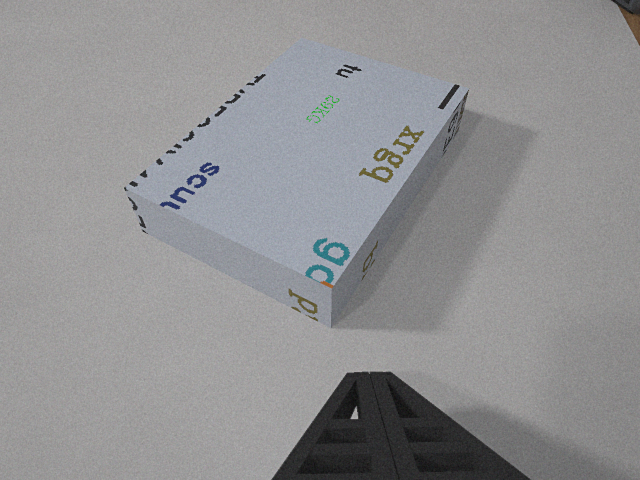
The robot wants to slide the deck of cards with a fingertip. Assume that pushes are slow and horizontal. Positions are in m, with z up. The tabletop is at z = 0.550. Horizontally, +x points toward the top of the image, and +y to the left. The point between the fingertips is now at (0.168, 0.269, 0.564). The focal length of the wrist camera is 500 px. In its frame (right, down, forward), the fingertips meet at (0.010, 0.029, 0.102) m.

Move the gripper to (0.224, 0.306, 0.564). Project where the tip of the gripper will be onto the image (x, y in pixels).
(219, 188)

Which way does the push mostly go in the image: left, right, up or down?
up

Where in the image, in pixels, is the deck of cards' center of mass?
(313, 156)

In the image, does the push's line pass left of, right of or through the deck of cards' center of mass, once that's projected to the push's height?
Left of it

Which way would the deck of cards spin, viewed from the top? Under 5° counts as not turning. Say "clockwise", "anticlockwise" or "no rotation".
clockwise

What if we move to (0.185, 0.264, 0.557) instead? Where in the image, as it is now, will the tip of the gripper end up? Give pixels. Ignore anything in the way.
(381, 329)

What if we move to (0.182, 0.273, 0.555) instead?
(342, 341)
